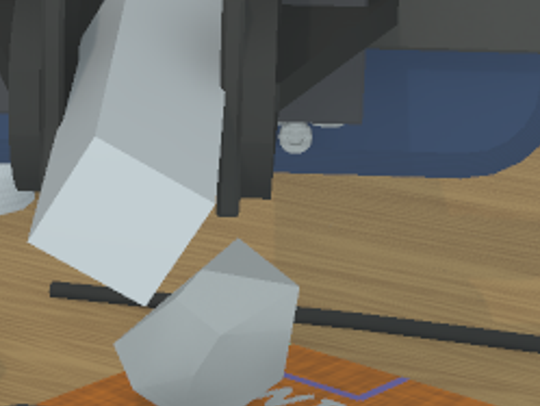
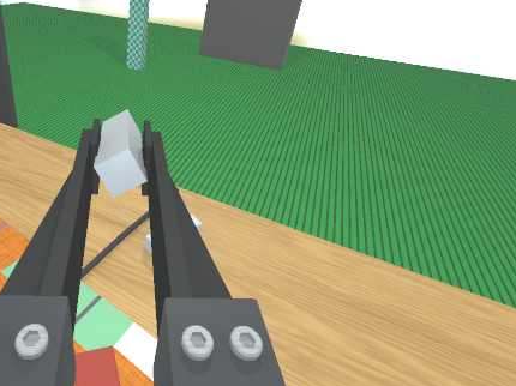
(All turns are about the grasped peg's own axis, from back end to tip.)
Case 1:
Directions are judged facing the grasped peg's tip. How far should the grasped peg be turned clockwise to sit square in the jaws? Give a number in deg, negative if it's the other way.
-30
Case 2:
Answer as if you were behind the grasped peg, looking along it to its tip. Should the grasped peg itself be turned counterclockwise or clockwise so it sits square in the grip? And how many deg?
clockwise, 30°
